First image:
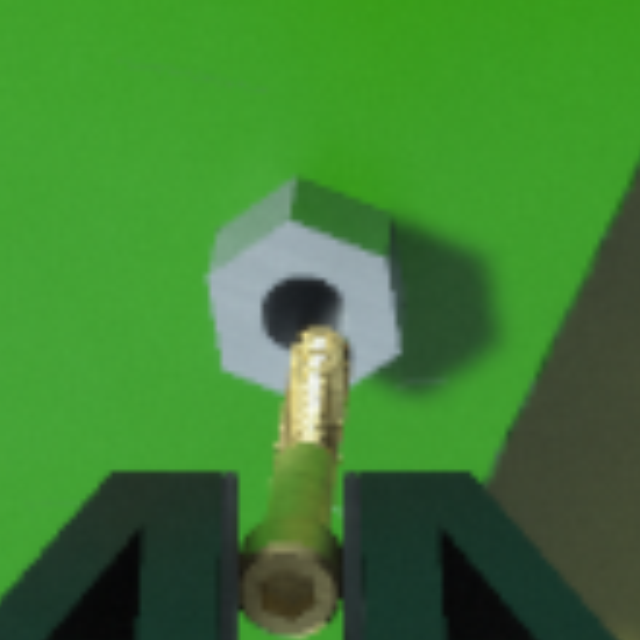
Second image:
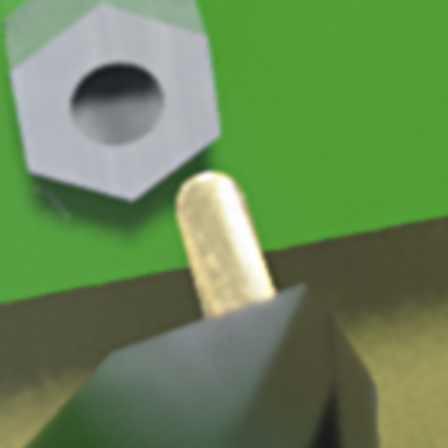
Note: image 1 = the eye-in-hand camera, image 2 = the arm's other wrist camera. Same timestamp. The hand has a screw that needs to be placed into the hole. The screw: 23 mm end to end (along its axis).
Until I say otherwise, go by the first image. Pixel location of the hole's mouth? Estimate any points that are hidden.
[304, 315]
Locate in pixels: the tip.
[322, 353]
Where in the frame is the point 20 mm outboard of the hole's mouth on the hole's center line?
[273, 506]
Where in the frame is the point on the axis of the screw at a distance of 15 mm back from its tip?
[300, 506]
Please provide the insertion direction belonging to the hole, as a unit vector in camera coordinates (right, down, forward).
[0.08, -0.39, 0.92]
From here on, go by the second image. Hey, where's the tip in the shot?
[209, 201]
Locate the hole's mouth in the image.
[117, 104]
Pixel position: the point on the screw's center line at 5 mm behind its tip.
[227, 262]
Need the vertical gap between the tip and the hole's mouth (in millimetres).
9.4
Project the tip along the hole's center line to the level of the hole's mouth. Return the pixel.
[180, 102]
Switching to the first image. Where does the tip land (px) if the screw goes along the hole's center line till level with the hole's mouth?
[334, 271]
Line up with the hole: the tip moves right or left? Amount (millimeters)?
1.2 mm left
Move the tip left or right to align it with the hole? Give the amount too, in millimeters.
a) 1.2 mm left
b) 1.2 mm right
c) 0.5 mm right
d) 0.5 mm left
a
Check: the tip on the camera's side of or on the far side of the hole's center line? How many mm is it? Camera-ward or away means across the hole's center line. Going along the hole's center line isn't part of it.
2.8 mm to the camera's side
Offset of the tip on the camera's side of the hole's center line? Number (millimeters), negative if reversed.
2.8
